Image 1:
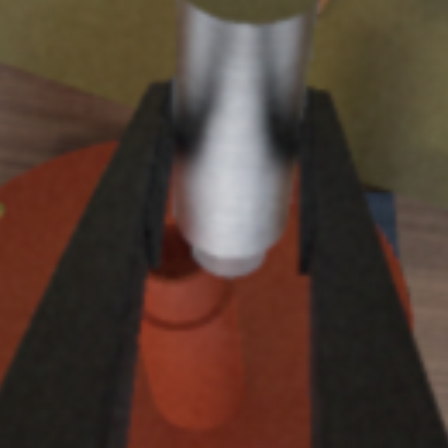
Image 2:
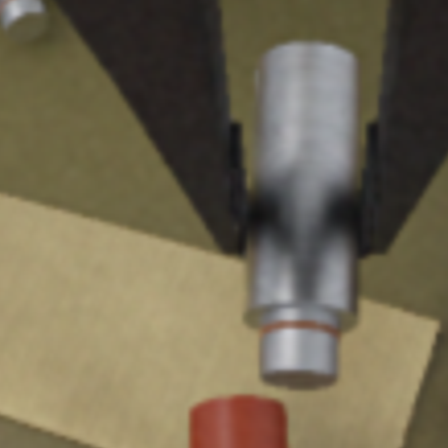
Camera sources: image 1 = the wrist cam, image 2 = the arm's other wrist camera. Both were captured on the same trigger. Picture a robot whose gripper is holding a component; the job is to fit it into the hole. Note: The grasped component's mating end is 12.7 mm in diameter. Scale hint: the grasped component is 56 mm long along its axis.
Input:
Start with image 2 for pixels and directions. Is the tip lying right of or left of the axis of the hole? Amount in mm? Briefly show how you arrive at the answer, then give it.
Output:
Tip at (298, 380), hole at (237, 411)
Gap along the axis ≈ 3.6 mm
Pushed straight in, it lands at (300, 401)
Its miss has a component of 63.3 px right
Scale that way ≈ 6.37 px/mm
Offset = 63.3 / 6.37 = 9.9 mm
Answer: Right, 9.9 mm
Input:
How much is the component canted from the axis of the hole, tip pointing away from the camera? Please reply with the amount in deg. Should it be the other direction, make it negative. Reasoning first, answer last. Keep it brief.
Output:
Tip at (298, 380)
50 mm back along its center line: (308, 101)
If it were straight, that would be at (278, 113)
The difference has a component of 11.8 px towards the camera
At about 3.18 px/mm, that's 11.8 / 3.18 = 3.7 mm
Its rear end leans asin(3.7 / 50) = 4° that way, so its tip points away from the camera
Answer: +4
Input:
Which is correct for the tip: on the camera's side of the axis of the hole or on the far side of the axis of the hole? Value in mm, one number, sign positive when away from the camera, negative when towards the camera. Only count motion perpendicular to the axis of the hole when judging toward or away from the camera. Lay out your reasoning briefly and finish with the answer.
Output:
Image 2: tip at (298, 380), hole at (237, 411)
Image 1: tip at (229, 247), hole at (175, 250)
Let g be the gap along the axis, d the offset away from image 2's camera, and s the offset to the right in image 2
s ≈ 9.9 mm
In image 2 it looks 4.4 mm out along the axis: 0.95 g - 0.32 d + 0.01 s = 4.4
In image 1 it looks -1.0 mm out along the axis: 0.67 g + 0.73 d - 0.15 s = -1.0
Solving: g = 3.6 mm, d = -2.7 mm
Answer: -2.7
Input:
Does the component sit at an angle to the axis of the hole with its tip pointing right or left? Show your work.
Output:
Tip at (298, 380)
50 mm back along its center line: (308, 101)
If it were straight, that would be at (278, 113)
The difference has a component of 29.1 px right
At about 5.78 px/mm, that's 29.1 / 5.78 = 5.0 mm
Its rear end leans asin(5.0 / 50) = 6° that way, so its tip points left
Answer: Left
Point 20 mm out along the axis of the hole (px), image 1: (162, 167)
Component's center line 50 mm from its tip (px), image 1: (246, 17)
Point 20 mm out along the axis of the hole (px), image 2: (231, 296)
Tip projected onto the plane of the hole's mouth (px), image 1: (230, 261)
